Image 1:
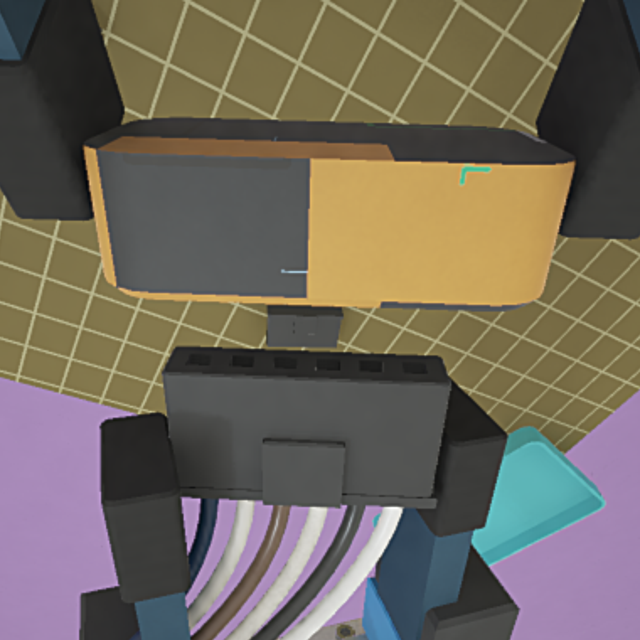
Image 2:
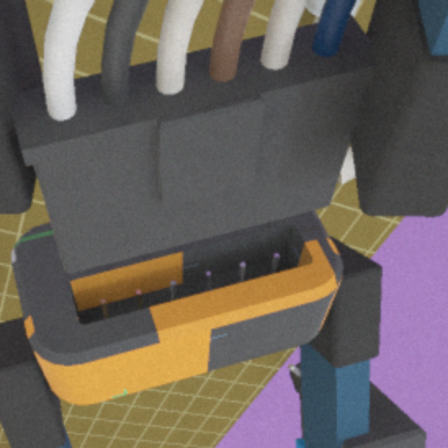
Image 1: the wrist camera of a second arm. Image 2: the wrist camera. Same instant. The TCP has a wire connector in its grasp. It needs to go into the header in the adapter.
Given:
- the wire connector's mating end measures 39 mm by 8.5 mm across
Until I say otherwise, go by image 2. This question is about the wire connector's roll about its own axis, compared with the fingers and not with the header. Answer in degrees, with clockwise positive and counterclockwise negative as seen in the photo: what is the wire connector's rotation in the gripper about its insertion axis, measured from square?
-19°
